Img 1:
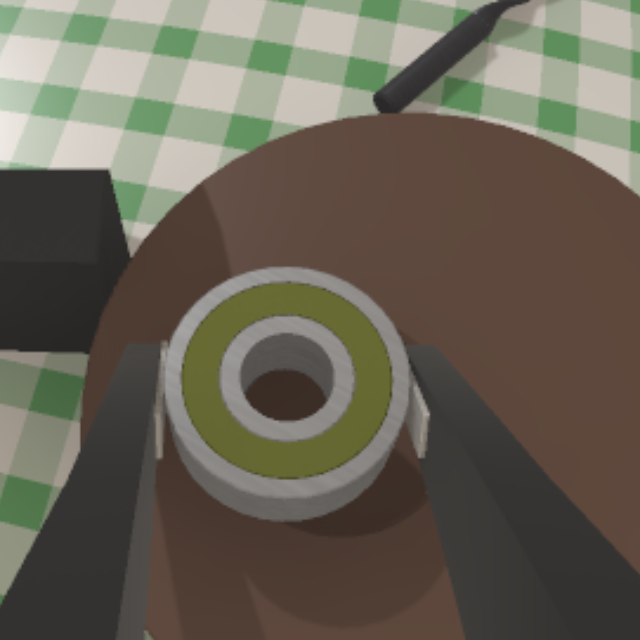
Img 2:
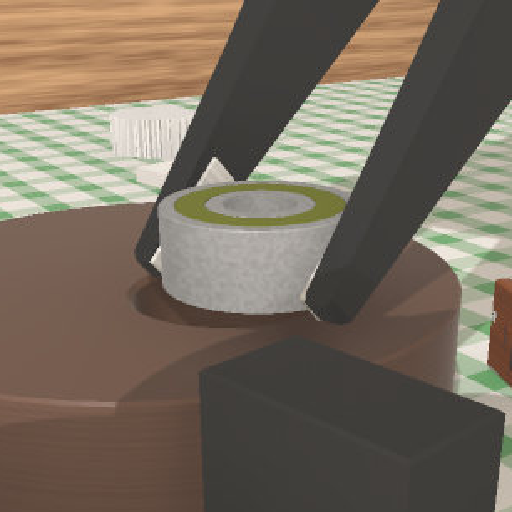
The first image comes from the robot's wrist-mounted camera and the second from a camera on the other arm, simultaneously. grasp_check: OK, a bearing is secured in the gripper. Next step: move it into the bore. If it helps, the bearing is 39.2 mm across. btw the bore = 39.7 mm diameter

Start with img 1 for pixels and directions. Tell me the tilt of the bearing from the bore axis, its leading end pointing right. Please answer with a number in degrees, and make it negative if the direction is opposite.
0

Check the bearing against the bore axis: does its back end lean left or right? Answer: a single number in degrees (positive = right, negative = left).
0

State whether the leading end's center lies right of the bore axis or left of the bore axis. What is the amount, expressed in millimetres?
left, 9.8 mm
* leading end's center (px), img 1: [284, 409]
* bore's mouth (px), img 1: [339, 420]
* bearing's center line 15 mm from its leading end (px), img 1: [287, 377]
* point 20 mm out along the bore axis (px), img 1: [350, 379]
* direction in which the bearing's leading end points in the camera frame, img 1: [0.04, 0.36, 0.93]
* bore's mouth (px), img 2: [228, 291]
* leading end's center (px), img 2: [260, 279]
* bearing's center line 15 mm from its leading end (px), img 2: [260, 204]
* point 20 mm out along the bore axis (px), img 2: [225, 195]
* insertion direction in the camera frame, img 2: [0.00, 0.90, 0.43]
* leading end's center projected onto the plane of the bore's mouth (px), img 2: [261, 302]
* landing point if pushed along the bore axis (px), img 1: [283, 418]
